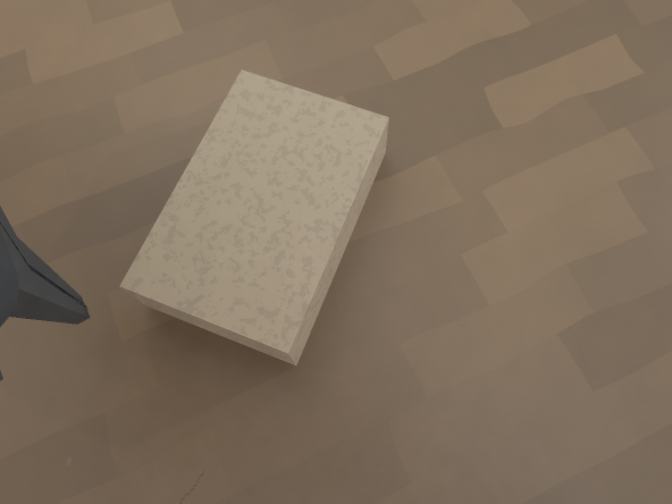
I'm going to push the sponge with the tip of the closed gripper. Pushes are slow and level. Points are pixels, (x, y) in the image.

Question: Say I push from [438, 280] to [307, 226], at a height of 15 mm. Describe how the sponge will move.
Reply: It slides along with almost no turn.
